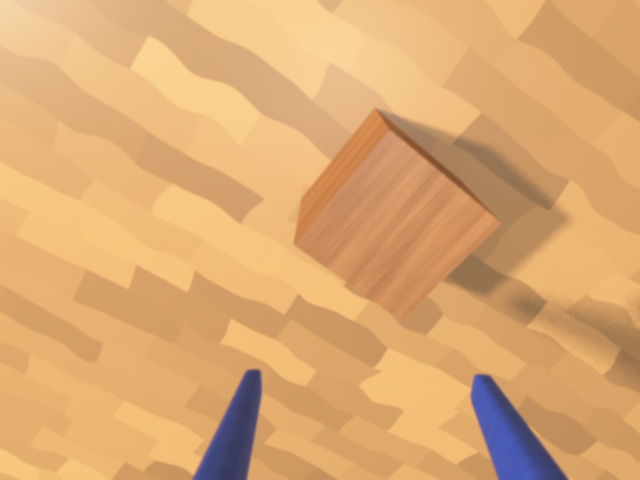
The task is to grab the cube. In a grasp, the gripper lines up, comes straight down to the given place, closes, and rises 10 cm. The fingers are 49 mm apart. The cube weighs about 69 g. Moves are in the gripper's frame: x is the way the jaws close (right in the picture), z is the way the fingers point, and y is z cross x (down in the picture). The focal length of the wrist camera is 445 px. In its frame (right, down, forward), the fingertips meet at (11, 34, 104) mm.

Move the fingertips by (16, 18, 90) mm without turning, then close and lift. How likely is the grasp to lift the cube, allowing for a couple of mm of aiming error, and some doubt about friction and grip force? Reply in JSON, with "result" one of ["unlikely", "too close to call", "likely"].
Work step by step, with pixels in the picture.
Open fingertips: (328, 270) and (441, 272)
Their height above the table: 13 mm
Way in: clear.
The fingers overlap it by 36 mm from their tips.
They meet a corner or a slope.
That's too steep for friction to hold.
Answer: {"result": "unlikely"}

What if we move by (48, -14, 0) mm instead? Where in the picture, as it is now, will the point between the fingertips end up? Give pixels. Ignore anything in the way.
(586, 338)
